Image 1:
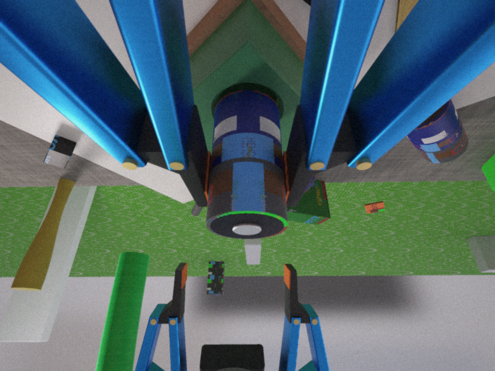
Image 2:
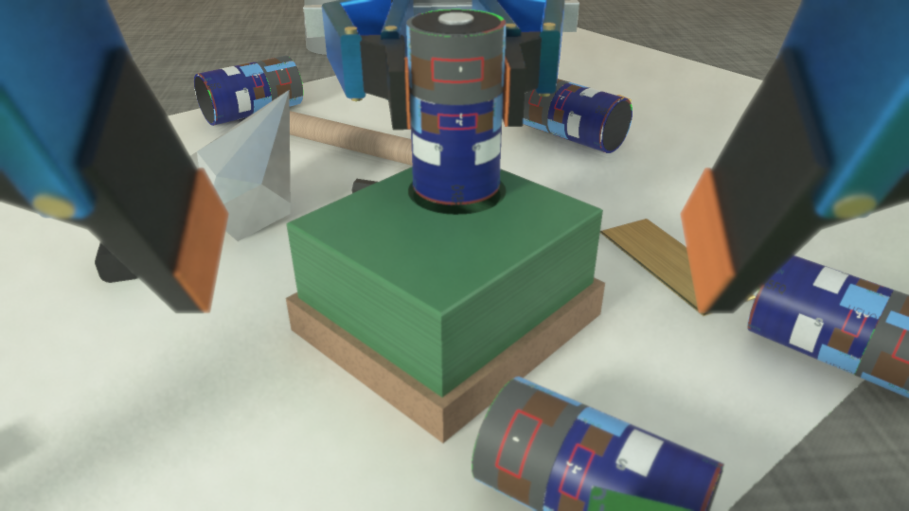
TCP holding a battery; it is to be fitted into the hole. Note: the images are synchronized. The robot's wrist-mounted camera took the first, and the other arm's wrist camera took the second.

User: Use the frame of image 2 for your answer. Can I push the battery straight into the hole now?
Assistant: Yes. It's lined up and straight, so slide it straight in.
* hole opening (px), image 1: [247, 111]
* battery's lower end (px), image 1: [247, 114]
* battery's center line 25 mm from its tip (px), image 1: [247, 154]
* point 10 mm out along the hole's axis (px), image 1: [247, 126]
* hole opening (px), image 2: [457, 189]
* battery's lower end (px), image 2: [456, 184]
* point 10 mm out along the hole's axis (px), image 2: [457, 166]
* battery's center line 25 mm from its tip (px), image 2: [456, 122]
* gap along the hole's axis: 2.2 mm
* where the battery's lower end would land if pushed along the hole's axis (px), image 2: [456, 189]
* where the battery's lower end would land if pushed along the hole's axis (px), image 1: [247, 111]
